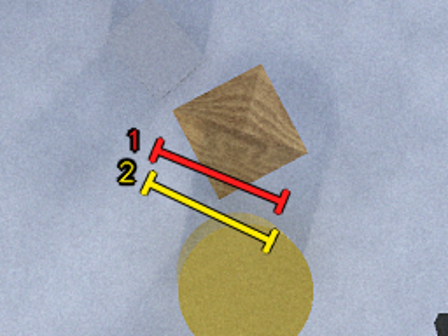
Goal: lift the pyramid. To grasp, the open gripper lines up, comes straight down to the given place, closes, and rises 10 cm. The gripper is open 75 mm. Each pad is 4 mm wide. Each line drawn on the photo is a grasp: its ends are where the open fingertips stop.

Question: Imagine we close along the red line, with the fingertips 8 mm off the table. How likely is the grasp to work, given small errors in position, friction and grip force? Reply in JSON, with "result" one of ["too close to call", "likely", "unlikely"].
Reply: {"result": "unlikely"}
